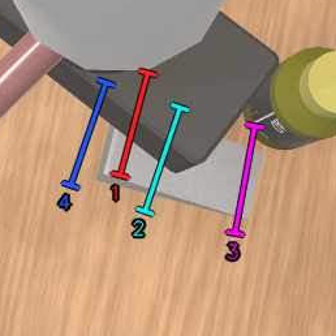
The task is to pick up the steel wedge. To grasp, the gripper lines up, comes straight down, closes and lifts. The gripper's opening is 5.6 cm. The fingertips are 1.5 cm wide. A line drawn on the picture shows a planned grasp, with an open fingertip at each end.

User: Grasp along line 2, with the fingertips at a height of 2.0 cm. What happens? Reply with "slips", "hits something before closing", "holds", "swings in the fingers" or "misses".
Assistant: holds
